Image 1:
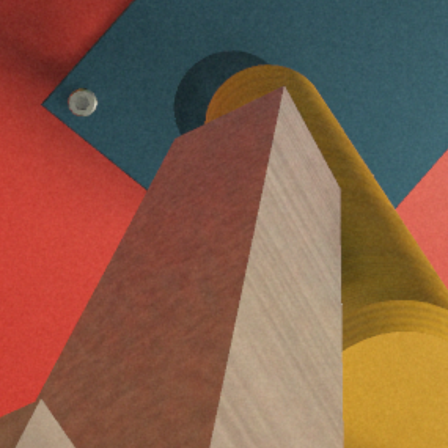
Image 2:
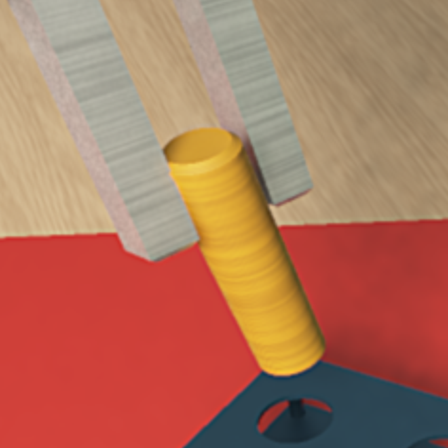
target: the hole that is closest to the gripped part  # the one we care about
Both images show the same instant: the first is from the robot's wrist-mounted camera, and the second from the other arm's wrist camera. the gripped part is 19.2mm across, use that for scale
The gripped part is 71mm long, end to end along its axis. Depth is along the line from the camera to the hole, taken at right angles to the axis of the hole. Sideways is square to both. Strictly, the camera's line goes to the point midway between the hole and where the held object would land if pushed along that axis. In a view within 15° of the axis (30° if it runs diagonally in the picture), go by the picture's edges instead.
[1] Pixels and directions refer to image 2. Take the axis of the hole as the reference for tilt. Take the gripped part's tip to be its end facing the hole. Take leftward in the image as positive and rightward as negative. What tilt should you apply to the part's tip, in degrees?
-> 11°

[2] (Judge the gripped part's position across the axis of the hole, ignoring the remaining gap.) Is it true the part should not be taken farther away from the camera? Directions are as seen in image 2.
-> No

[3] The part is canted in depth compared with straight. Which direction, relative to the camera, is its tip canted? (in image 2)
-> Away from the camera

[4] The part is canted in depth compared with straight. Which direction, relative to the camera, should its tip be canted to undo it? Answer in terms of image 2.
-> Toward the camera

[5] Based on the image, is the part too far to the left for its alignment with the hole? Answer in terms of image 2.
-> No

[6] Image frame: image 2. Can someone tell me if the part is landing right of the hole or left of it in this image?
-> It's landing right of it.
